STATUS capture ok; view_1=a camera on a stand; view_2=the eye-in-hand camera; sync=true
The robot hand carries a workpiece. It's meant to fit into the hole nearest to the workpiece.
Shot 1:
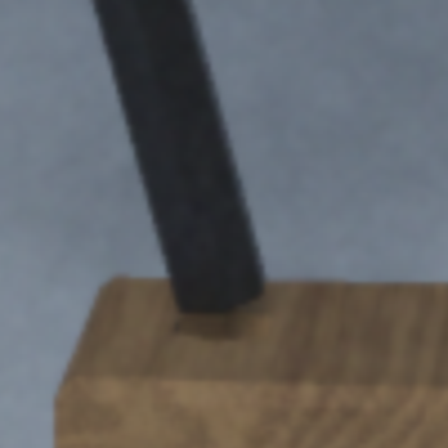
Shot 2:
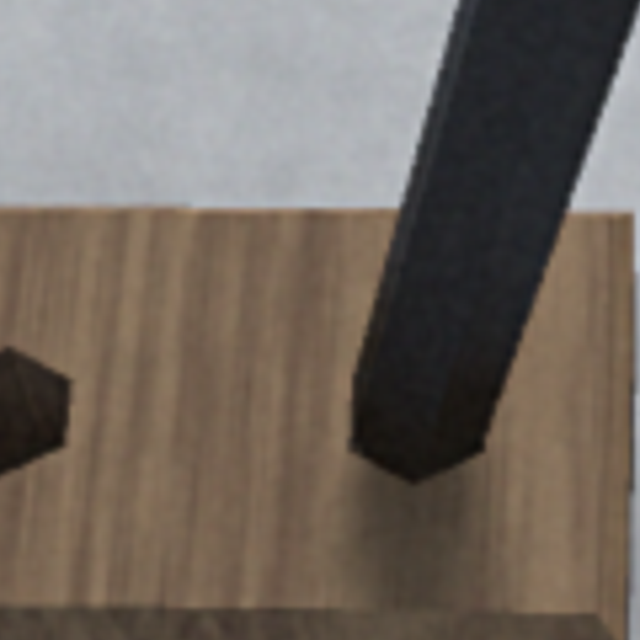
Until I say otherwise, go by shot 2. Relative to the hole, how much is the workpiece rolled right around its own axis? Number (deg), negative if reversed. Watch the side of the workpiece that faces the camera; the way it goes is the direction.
2
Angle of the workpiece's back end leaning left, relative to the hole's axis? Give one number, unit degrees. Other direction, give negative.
-14
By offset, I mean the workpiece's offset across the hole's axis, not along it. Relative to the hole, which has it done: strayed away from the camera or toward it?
toward
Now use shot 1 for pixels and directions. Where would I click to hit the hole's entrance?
[222, 325]
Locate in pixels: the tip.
[223, 299]
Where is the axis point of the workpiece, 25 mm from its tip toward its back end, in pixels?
[153, 41]
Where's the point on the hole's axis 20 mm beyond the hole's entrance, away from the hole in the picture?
[222, 112]
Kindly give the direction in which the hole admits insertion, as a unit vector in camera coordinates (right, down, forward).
[0.08, 0.93, 0.35]
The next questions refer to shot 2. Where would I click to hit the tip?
[414, 421]
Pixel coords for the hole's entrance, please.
[417, 417]
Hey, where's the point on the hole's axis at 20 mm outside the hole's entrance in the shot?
[392, 219]
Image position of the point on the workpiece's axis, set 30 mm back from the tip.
[516, 103]
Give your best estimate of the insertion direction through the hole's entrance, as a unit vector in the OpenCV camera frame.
[0.02, 0.41, 0.91]
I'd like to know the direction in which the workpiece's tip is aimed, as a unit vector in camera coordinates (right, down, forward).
[-0.22, 0.41, 0.88]
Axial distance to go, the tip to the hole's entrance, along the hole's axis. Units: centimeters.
0.2 cm
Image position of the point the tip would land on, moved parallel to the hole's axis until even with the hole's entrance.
[417, 438]
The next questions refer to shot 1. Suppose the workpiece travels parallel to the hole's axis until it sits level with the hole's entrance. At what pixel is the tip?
[223, 319]
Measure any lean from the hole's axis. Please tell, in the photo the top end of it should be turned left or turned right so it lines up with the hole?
right
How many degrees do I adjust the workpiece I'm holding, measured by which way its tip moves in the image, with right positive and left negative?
-14°
